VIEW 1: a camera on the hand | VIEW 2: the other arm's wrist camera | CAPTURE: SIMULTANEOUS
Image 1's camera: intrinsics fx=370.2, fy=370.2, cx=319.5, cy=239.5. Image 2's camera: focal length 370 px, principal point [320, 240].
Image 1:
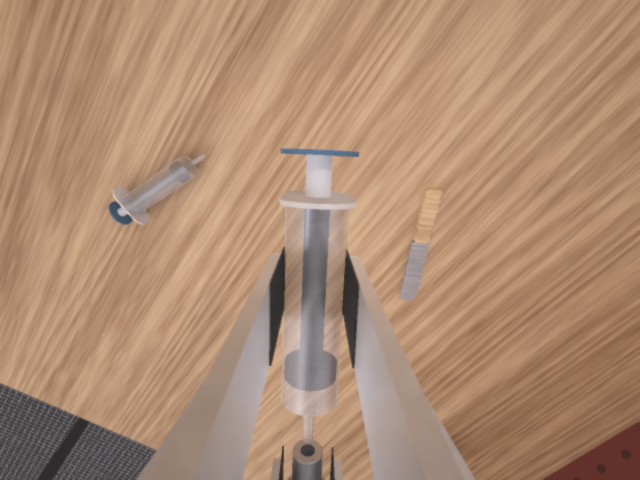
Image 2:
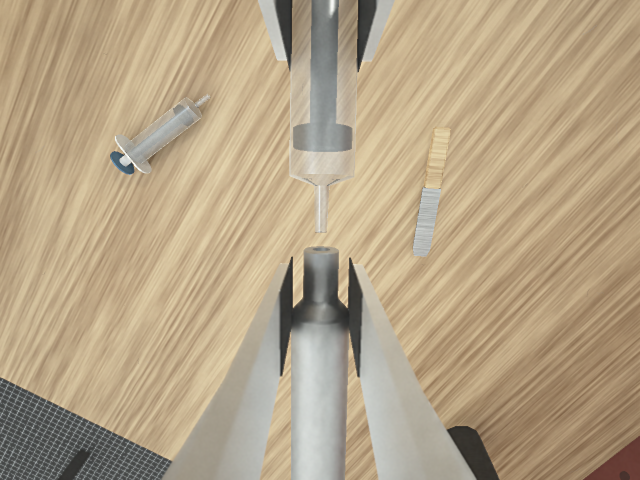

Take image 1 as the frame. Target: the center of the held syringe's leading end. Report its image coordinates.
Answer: [307, 438]

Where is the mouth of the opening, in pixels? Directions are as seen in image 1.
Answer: [307, 450]

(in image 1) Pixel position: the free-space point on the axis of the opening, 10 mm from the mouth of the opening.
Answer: [308, 430]

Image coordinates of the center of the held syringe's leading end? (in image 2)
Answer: [320, 232]

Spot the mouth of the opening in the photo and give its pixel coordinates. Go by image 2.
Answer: [321, 249]

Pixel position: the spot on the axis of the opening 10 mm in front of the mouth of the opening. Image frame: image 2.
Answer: [321, 220]

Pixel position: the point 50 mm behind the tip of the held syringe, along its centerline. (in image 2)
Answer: [323, 77]

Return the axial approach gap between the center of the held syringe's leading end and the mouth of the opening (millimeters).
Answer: 6 mm

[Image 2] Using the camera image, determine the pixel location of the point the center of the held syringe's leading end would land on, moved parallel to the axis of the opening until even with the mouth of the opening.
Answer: [320, 249]

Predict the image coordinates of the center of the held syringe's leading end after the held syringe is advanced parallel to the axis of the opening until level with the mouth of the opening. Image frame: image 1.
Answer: [307, 450]

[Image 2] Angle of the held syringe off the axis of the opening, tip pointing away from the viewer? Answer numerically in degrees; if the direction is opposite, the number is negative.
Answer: -5

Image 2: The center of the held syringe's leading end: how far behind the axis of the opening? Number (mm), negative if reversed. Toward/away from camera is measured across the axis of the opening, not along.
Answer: 0
